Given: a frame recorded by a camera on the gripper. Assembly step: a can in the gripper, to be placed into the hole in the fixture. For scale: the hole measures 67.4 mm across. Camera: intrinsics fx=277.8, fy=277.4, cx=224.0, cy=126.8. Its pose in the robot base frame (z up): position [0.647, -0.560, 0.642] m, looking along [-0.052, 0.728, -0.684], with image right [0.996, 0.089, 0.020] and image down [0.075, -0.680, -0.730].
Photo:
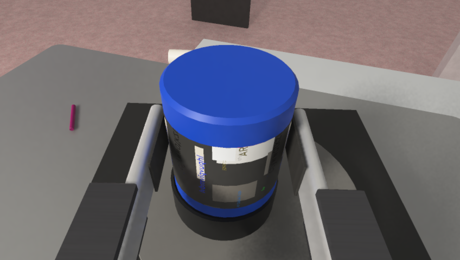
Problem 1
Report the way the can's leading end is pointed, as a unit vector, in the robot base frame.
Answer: [0.00, 0.00, -1.00]
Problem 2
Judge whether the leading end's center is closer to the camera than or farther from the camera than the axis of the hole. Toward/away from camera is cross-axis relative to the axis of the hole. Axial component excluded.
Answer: closer
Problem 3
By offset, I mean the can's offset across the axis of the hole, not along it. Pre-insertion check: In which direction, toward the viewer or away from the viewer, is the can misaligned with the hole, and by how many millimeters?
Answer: Toward the viewer, 6.4 mm
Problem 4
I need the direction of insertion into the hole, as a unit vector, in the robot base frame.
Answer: [0.00, 0.00, -1.00]
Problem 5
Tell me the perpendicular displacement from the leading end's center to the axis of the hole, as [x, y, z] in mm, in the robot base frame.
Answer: [-1.2, 6.4, 0.0]
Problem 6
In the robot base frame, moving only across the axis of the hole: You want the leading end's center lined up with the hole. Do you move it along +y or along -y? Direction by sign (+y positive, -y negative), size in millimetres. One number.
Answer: 6.4
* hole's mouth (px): (224, 172)
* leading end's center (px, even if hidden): (225, 173)
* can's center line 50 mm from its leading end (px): (228, 112)
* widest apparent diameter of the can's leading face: 94 px
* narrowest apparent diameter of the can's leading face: 76 px
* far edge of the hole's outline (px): (225, 136)
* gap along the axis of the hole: 8.0 mm
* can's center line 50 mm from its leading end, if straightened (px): (228, 112)
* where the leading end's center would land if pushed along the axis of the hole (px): (225, 180)
